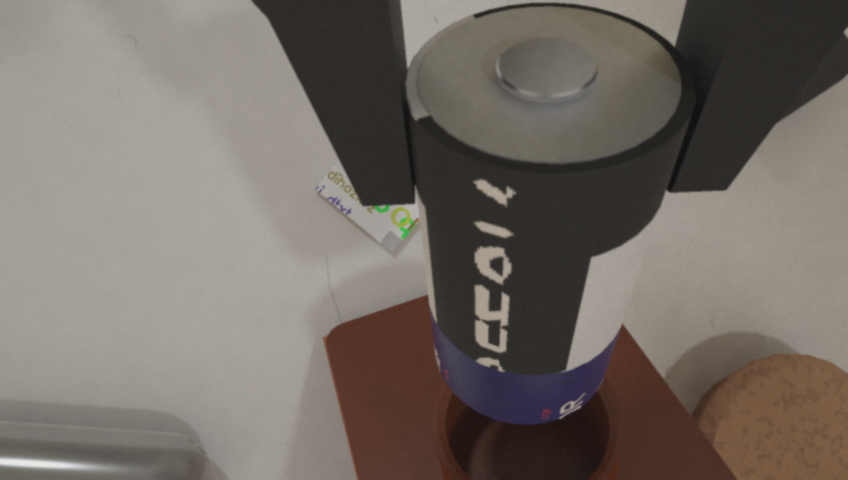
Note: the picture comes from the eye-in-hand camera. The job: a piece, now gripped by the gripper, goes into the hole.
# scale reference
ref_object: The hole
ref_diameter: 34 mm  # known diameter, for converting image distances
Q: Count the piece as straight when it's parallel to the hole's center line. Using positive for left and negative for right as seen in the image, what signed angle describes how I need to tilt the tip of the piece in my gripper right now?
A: -4°
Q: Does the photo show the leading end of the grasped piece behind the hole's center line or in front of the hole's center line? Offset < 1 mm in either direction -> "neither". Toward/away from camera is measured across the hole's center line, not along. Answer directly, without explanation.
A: Behind
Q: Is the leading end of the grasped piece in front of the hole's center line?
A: No
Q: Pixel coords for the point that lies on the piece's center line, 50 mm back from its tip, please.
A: (539, 146)
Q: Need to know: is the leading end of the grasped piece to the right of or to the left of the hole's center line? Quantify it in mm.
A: Left, 0.4 mm
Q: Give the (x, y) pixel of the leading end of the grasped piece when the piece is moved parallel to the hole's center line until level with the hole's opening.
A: (522, 397)
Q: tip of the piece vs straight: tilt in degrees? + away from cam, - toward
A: +6°
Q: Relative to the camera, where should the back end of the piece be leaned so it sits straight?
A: Away from the camera
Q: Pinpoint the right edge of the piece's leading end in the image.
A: (607, 344)
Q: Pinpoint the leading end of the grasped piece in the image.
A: (519, 342)
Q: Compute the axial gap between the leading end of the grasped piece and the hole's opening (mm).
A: 19.4 mm
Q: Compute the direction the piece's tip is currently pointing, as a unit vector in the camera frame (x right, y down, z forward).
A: [0.07, 0.64, 0.77]
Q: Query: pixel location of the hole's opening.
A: (525, 416)
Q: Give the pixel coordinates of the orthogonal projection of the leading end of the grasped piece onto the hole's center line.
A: (522, 362)
